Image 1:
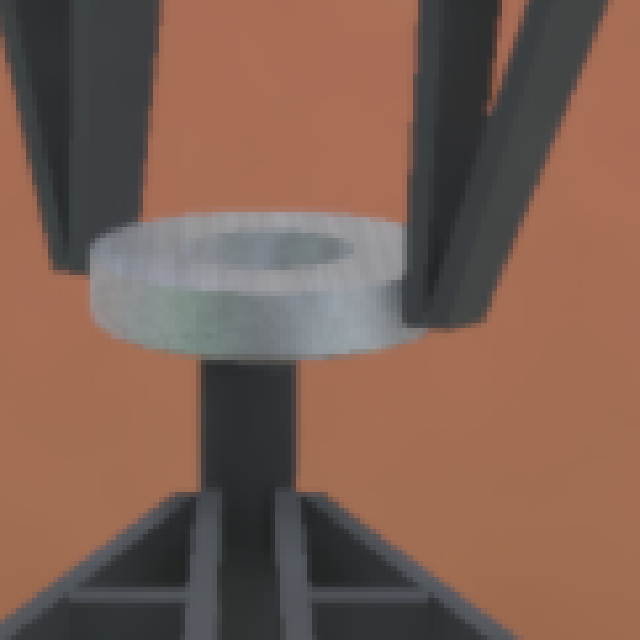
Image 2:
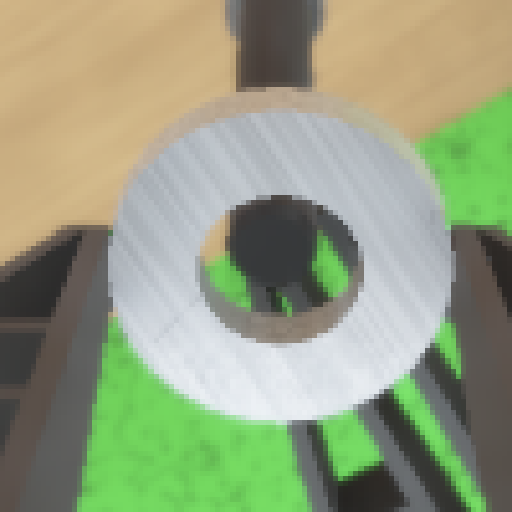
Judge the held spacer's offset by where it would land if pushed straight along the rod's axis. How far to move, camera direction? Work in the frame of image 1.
1 mm toward the camera.

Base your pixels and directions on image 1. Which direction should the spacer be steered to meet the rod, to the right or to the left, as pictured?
It should be steered to the left.

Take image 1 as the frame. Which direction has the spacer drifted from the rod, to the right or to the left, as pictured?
It has drifted to the right.

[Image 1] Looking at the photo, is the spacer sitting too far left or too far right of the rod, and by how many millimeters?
Too far right, 1 mm
